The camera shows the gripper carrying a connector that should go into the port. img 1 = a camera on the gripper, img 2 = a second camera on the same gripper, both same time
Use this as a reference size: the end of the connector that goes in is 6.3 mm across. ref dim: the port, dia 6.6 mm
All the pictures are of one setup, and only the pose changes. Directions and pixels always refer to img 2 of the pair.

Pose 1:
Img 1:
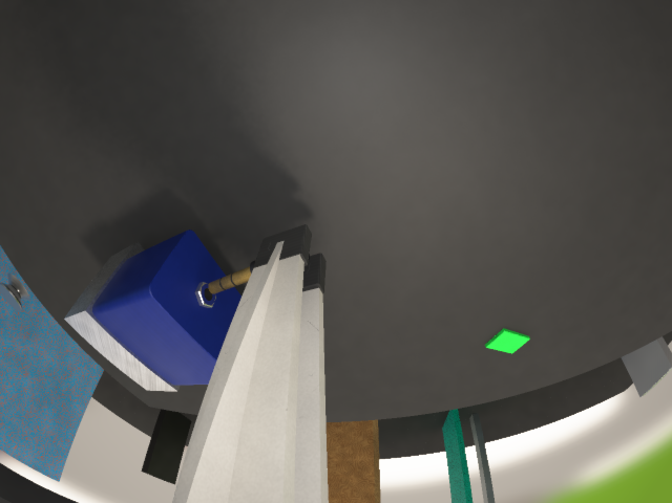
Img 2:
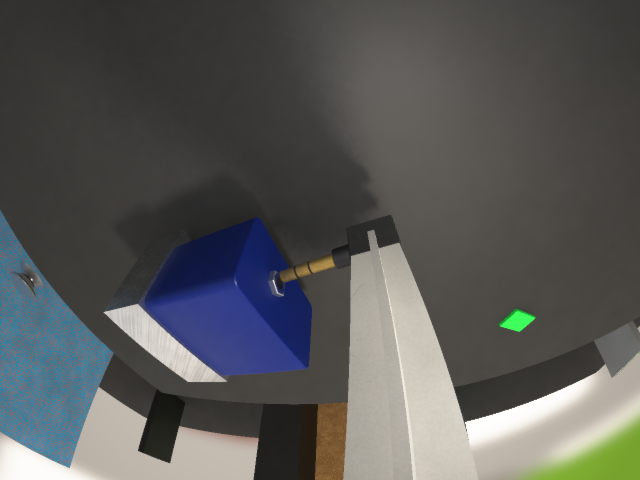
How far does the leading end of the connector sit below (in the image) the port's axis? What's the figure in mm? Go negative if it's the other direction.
-3
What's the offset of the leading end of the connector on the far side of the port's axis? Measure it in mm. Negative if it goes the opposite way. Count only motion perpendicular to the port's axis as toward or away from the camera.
+3
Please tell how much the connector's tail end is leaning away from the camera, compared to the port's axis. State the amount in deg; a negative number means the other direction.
-3
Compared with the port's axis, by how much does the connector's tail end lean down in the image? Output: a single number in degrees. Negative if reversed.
-4
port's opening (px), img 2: [279, 283]
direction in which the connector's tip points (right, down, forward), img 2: [-0.90, 0.32, 0.30]

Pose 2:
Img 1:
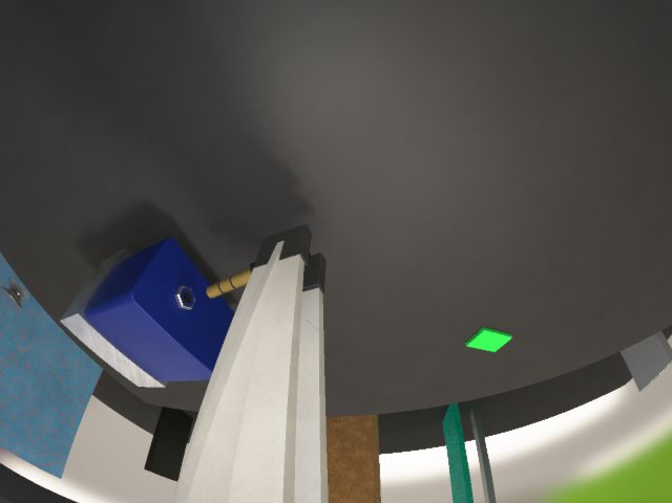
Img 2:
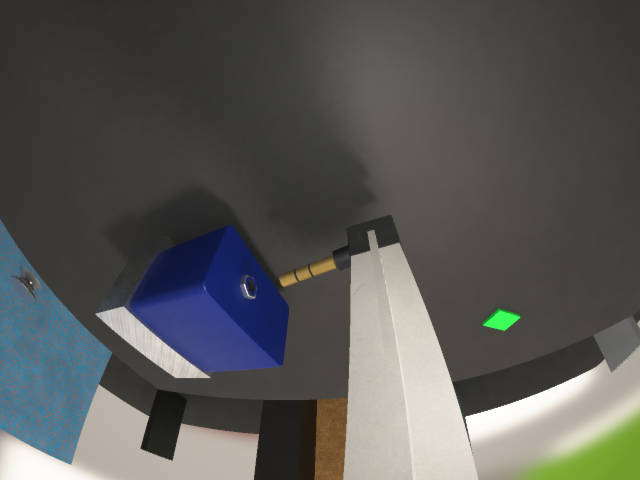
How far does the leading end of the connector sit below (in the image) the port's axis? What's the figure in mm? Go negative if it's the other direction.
+1
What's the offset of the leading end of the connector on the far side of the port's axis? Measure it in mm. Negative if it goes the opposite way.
-3
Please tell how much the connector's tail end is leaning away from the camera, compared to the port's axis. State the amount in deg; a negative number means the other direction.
0
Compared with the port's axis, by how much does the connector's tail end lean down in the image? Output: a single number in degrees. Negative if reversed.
-5
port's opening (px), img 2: [251, 286]
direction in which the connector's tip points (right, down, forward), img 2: [-0.90, 0.36, 0.24]

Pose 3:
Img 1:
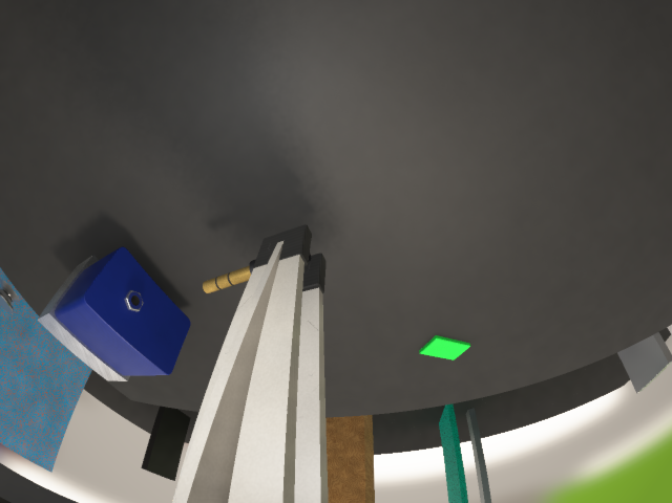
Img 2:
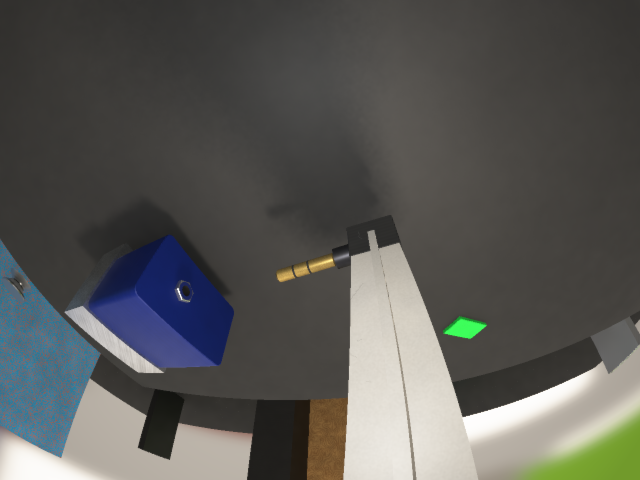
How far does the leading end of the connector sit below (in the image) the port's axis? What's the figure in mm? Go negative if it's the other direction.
+5
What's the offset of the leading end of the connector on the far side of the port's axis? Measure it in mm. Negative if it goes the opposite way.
+2
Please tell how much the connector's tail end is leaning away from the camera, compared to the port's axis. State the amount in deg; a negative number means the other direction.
+3
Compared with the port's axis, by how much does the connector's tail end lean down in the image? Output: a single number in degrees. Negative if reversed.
-2
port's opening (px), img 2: [186, 290]
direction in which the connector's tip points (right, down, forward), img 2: [-0.93, 0.30, 0.20]
